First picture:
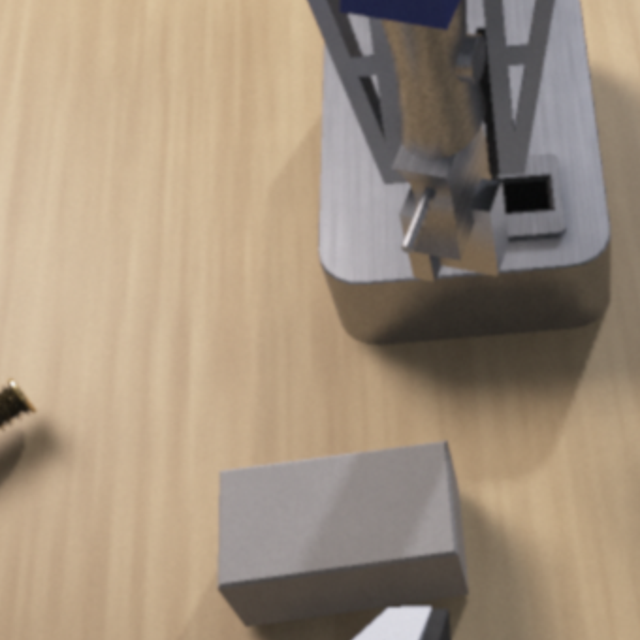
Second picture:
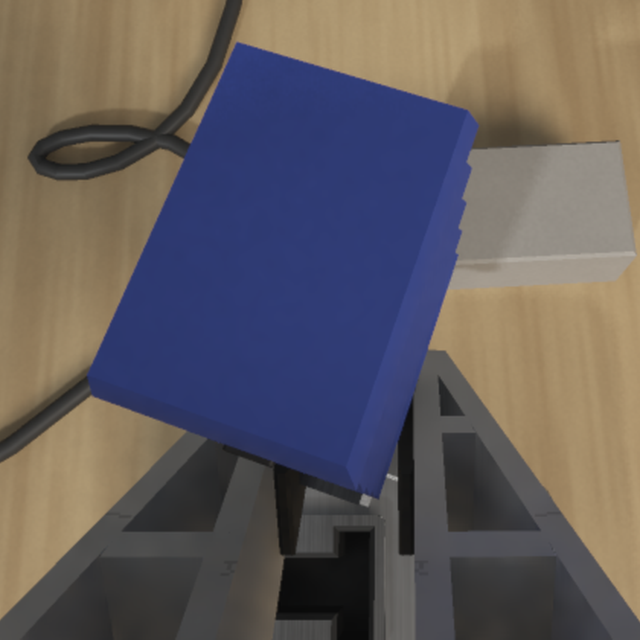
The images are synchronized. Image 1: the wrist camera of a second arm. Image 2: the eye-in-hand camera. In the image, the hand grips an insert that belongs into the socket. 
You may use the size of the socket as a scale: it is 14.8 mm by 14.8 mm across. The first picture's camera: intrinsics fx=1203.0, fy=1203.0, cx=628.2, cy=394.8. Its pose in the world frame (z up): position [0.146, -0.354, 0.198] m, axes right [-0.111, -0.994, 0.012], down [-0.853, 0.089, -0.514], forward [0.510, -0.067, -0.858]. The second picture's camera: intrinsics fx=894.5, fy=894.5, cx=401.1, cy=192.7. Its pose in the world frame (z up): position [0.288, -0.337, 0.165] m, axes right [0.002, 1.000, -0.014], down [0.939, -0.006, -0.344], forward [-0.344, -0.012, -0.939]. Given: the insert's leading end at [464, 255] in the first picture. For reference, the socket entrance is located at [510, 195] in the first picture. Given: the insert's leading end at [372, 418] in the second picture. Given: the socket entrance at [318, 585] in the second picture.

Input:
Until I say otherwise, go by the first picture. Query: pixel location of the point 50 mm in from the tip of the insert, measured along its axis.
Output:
[427, 25]
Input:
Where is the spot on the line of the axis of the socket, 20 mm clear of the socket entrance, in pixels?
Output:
[501, 120]
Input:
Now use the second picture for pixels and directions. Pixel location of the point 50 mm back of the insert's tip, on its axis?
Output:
[346, 362]
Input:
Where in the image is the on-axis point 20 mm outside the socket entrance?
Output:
[302, 596]
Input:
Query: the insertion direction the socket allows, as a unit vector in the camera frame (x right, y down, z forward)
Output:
[0.01, 0.34, 0.94]
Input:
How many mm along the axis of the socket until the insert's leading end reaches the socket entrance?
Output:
11.8 mm
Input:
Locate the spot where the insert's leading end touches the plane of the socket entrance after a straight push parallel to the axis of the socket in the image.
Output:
[376, 427]
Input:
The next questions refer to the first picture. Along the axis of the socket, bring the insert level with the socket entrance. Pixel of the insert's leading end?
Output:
[471, 295]
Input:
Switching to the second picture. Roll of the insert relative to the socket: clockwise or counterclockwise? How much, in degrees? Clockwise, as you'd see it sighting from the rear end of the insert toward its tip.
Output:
clockwise, 19 deg
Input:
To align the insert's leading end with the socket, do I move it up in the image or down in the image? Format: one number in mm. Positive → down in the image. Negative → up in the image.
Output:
22.5
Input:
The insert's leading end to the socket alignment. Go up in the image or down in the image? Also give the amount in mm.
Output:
down, 22.5 mm
